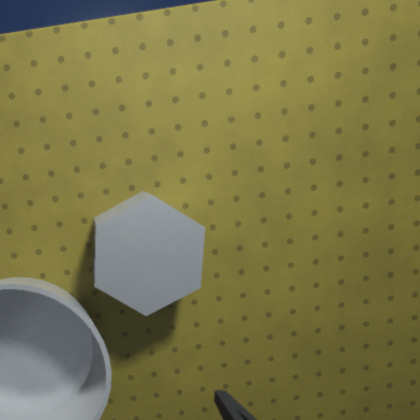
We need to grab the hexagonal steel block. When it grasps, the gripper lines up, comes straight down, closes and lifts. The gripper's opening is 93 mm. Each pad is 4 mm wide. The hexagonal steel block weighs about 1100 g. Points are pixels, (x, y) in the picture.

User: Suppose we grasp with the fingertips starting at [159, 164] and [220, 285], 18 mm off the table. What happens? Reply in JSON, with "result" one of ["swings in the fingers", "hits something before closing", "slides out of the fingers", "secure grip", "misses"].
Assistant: {"result": "slides out of the fingers"}
